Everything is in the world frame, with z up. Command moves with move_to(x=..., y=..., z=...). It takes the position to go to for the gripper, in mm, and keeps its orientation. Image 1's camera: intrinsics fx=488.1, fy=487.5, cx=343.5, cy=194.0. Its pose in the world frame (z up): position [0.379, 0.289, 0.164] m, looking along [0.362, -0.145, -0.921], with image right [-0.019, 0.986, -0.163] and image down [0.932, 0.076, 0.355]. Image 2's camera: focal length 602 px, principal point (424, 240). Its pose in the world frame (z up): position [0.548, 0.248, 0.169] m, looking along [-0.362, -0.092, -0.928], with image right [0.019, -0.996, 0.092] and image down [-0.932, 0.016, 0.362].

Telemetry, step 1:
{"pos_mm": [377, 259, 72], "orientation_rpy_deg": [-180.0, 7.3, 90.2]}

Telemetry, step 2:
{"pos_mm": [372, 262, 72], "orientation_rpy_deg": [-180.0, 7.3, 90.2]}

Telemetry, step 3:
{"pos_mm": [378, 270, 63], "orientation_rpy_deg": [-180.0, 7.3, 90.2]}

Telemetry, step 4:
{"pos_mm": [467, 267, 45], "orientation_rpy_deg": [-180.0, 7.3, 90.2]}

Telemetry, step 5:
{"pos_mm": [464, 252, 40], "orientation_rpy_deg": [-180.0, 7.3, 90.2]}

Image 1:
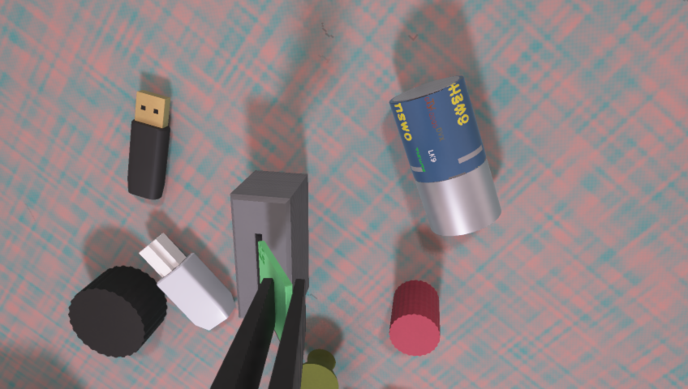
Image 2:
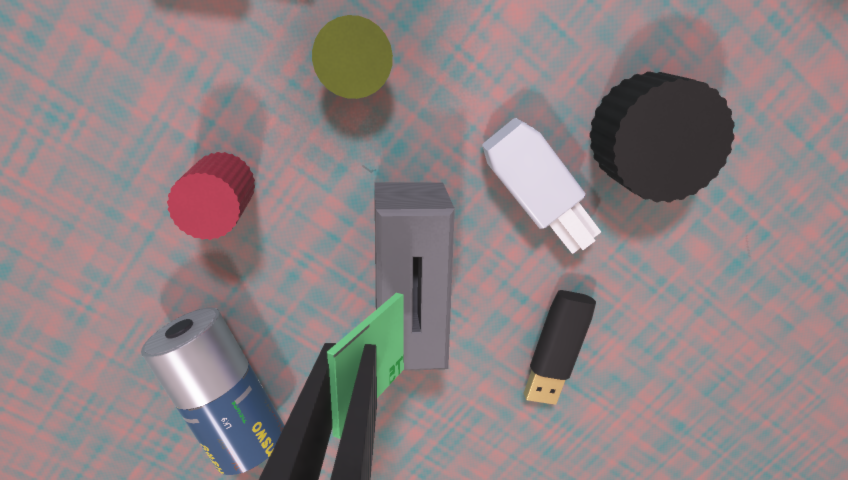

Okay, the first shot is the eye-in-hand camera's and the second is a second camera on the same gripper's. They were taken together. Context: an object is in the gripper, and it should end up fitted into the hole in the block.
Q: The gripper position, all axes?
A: [464, 252, 40]
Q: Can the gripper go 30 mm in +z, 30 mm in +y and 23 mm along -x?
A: move_to(x=441, y=282, z=70)
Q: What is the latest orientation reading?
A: [-180.0, 7.3, 90.2]
